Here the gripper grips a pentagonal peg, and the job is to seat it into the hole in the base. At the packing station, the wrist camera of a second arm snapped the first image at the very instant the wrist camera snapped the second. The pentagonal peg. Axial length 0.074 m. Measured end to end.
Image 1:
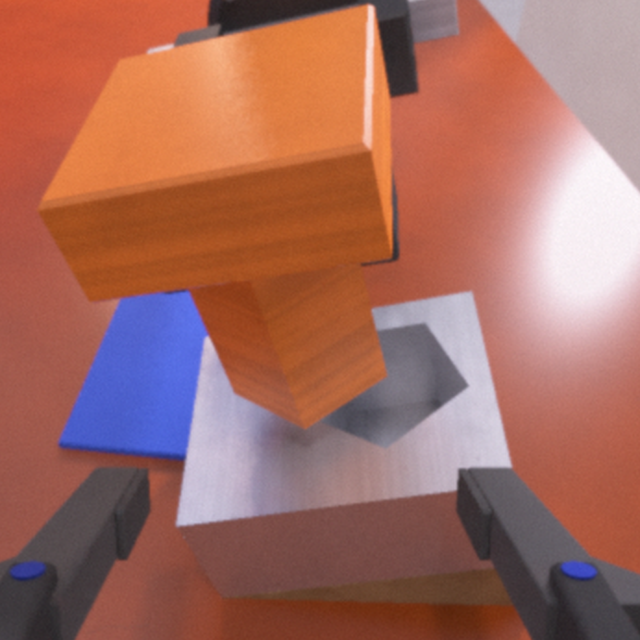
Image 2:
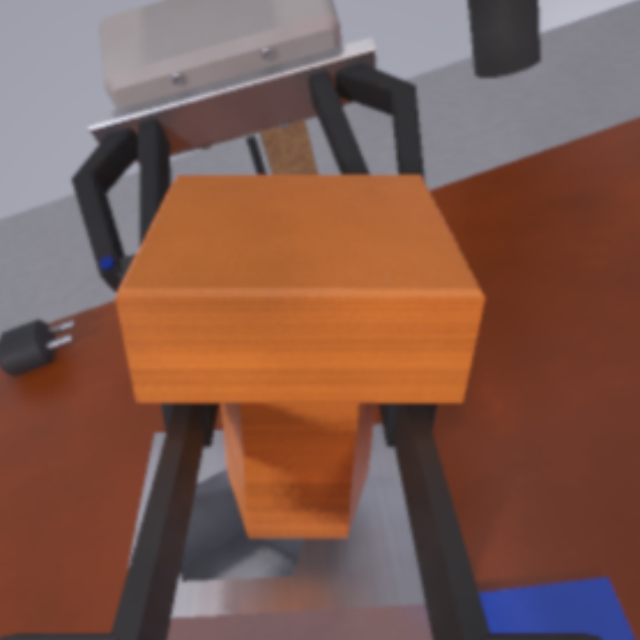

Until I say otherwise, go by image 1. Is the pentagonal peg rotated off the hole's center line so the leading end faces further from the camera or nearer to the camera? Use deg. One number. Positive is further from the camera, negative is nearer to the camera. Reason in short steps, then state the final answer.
Leading end at [310, 366]
50 mm back along its center line: [255, 200]
If it were straight, that would be at [255, 201]
The difference has a component of 0.3 px further from the camera
At about 2.51 px/mm, that's 0.3 / 2.51 = 0.1 mm
Its rear end leans asin(0.1 / 50) = 0° that way
Final answer: 0
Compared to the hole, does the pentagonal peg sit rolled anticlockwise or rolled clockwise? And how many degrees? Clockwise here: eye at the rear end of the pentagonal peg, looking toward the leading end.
clockwise, 3°
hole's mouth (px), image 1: [380, 379]
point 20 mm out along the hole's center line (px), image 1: [366, 323]
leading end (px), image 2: [298, 487]
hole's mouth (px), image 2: [239, 520]
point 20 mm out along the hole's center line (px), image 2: [234, 467]
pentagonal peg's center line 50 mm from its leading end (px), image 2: [299, 326]
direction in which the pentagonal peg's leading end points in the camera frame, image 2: [0.00, 0.81, 0.59]
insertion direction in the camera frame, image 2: [0.00, 0.81, 0.59]
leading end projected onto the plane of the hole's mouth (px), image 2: [298, 513]
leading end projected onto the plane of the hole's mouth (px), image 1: [319, 392]
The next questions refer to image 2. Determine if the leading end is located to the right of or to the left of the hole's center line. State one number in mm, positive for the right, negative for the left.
16.2
